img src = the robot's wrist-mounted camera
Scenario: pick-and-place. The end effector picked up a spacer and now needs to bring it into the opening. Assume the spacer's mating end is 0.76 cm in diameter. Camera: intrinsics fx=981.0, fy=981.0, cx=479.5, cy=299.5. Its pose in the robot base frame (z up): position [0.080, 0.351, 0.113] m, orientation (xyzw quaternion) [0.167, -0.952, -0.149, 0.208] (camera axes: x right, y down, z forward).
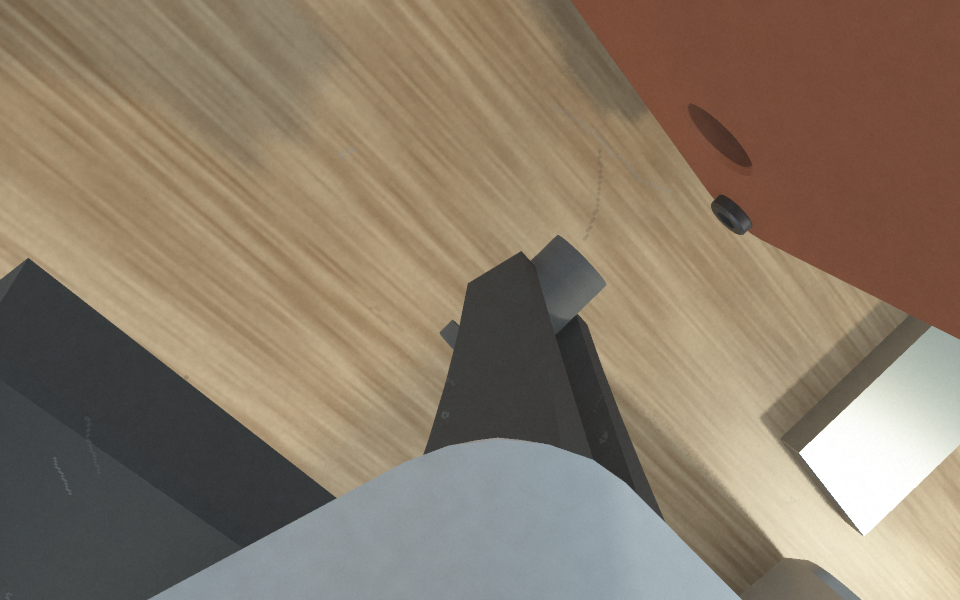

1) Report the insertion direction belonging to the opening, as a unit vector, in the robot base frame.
[-0.44, -0.90, 0.00]
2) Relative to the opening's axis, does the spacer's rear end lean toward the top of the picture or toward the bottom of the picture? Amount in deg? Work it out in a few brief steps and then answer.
Tip at [581, 260]
10 mm back along its center line: [515, 324]
If it were straight, that would be at [515, 324]
The difference has a component of 0.2 px toward the bottom of the picture
At about 9.23 px/mm, that's 0.2 / 9.23 = 0.0 mm
Its rear end leans asin(0.0 / 10) = 0° that way
=> 0 degrees
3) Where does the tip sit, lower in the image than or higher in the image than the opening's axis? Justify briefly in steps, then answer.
Tip at [581, 260], opening at [715, 139]
Gap along the axis ≈ 19.7 mm
Pushed straight in, it lands at [711, 133]
Its miss has a component of 6.7 px toward the top of the picture
Scale that way ≈ 9.21 px/mm
Offset = 6.7 / 9.21 = 0.7 mm
=> Higher
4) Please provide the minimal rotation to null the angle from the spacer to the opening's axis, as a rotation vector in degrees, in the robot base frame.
[0, 0, 0]
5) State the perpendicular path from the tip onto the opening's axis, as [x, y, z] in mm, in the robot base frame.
[-0.8, 0.4, 0.0]
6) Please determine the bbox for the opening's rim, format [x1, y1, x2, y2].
[684, 106, 748, 171]
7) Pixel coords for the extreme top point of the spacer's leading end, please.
[557, 235]
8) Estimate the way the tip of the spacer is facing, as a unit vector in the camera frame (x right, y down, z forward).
[0.72, -0.70, 0.01]
